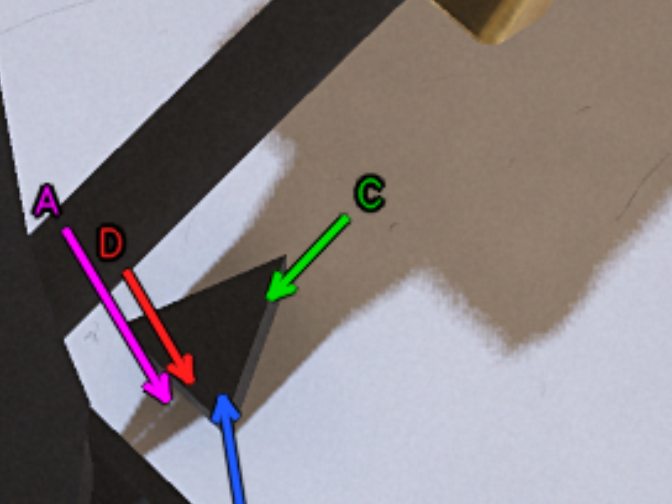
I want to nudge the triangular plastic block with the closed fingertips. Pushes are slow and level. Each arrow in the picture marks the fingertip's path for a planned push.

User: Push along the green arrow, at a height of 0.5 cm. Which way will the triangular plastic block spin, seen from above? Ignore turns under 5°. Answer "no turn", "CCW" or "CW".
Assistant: no turn
